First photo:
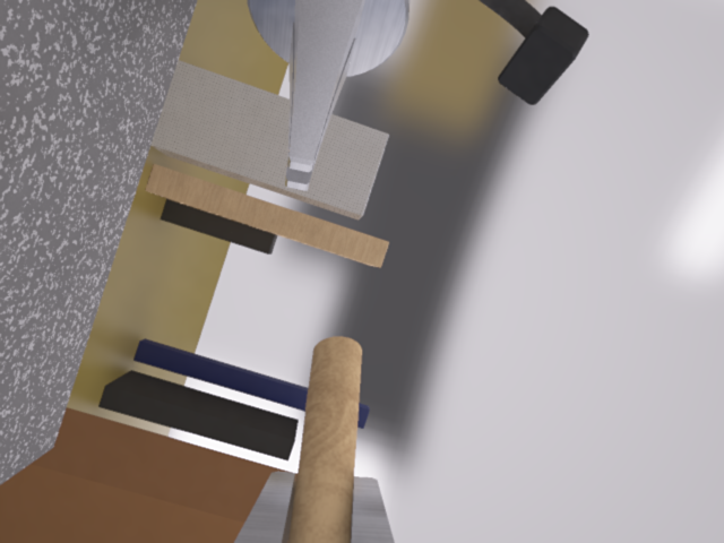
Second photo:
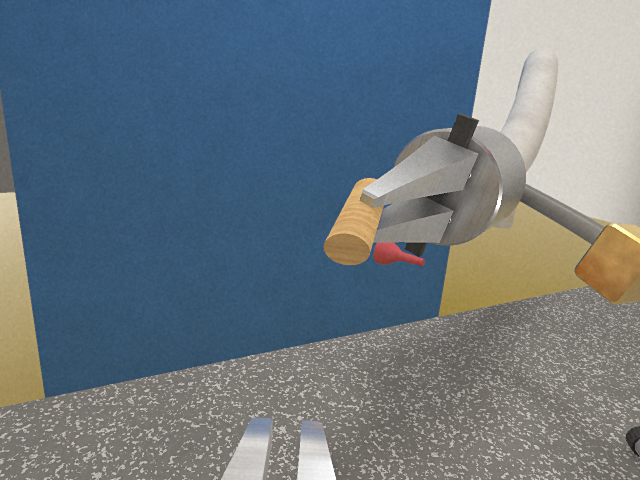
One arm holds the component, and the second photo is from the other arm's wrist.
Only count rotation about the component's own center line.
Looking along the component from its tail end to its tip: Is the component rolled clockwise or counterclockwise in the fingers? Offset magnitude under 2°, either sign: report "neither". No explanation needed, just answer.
clockwise

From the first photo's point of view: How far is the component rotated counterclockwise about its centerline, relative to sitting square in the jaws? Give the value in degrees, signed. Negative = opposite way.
-12.4

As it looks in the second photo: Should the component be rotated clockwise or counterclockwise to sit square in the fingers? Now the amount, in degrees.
clockwise, 12.4°
